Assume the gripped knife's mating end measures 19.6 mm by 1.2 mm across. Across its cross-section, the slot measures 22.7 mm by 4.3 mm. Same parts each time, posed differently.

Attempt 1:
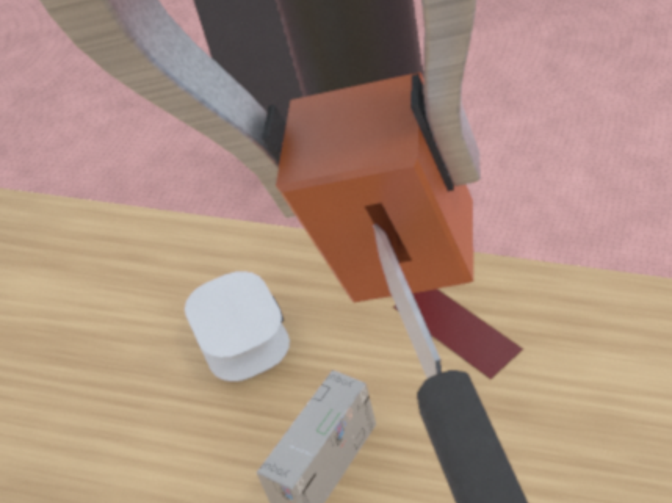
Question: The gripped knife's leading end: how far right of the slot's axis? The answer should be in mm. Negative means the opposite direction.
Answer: -2.6
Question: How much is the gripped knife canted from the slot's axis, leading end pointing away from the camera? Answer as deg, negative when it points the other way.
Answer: 7
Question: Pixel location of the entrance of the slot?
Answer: (389, 234)
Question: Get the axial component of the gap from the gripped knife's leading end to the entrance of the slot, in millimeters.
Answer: 1.3 mm

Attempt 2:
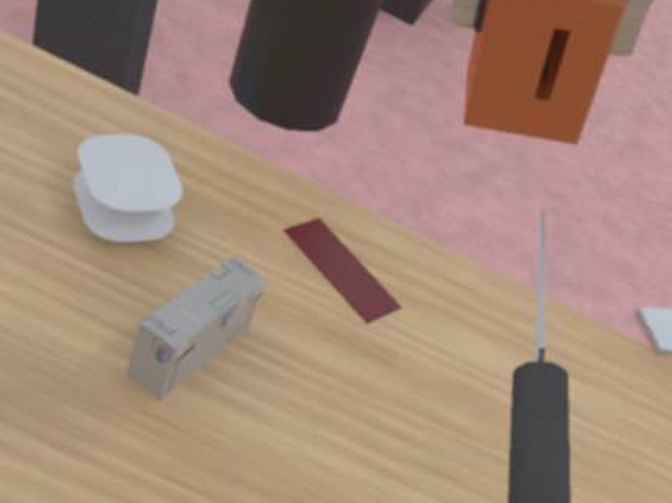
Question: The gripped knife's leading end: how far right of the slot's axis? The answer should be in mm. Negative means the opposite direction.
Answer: -4.0
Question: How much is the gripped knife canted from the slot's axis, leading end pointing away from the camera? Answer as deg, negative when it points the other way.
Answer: 0
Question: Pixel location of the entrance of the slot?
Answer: (551, 65)
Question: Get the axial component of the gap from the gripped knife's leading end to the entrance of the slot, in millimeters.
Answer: 41.8 mm
